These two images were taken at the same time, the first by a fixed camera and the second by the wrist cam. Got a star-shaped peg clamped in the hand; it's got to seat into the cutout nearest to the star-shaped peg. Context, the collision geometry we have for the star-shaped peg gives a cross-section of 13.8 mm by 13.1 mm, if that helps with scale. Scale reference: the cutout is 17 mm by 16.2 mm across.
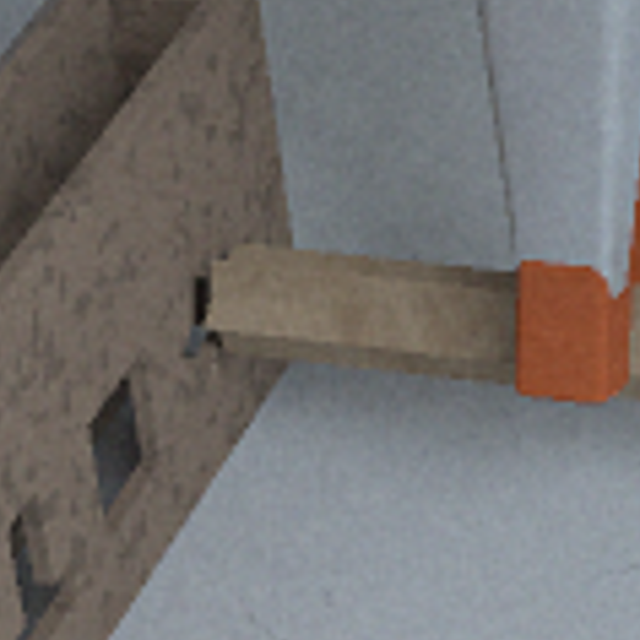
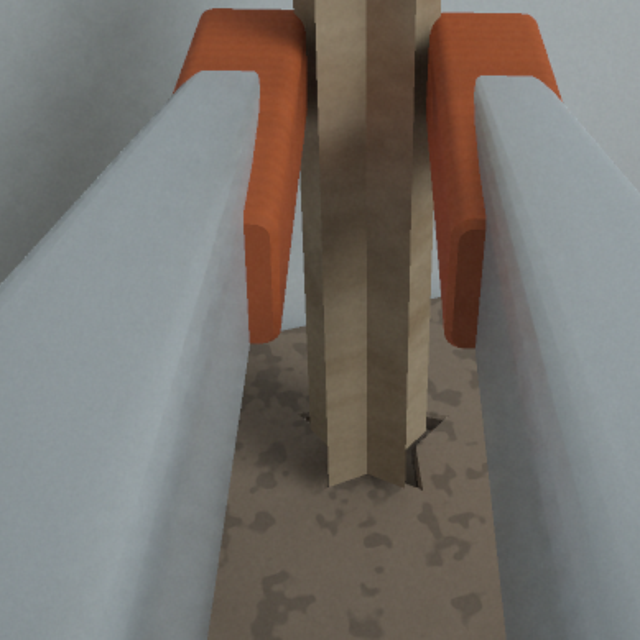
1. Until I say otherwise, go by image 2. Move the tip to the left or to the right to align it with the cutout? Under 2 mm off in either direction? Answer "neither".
neither

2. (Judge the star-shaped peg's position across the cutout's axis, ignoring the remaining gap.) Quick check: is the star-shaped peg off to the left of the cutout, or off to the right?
It's off to the left.

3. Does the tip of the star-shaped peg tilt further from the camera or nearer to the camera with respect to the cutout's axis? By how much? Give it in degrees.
0°

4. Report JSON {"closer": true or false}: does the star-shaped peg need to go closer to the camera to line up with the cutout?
{"closer": false}

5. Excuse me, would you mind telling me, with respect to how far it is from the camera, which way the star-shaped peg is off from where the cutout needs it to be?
Too near the camera

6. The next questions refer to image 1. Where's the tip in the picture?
(224, 296)

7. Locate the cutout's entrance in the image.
(210, 320)

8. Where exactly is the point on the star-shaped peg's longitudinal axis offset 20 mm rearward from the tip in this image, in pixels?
(374, 313)

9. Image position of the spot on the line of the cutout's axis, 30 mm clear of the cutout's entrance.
(435, 345)

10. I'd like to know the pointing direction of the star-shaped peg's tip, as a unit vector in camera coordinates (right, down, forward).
[-0.91, -0.13, 0.40]

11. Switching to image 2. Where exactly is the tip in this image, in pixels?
(367, 445)

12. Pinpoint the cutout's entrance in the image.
(373, 434)

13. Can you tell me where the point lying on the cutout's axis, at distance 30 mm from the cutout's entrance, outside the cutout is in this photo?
(373, 237)

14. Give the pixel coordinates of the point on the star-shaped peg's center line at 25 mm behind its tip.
(367, 280)

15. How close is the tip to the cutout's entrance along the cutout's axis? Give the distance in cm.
0.2 cm

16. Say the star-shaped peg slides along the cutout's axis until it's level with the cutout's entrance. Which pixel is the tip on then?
(367, 455)

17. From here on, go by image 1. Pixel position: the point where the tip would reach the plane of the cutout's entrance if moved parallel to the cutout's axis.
(211, 295)

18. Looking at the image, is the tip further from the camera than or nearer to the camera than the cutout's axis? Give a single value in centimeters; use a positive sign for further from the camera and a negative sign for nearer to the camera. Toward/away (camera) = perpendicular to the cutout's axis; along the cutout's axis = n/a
0.0
